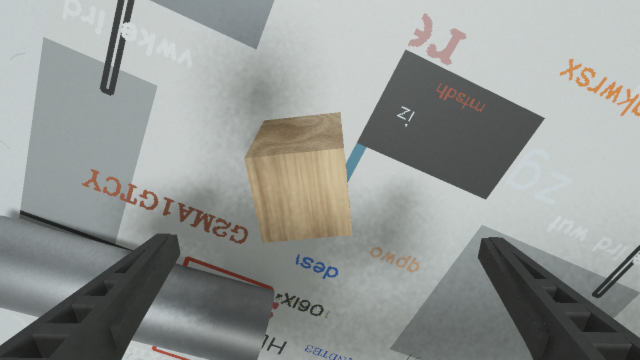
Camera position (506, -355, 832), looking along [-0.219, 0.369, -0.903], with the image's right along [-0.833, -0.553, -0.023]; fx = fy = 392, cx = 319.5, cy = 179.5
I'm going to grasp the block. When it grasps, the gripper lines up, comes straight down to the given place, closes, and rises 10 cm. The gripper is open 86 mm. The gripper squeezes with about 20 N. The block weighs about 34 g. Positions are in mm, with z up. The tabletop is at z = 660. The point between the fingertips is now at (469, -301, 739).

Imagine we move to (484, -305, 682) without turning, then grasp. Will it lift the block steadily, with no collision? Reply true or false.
true

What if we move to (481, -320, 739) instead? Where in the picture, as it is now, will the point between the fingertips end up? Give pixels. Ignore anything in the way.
(331, 176)

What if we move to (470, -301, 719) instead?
(326, 209)
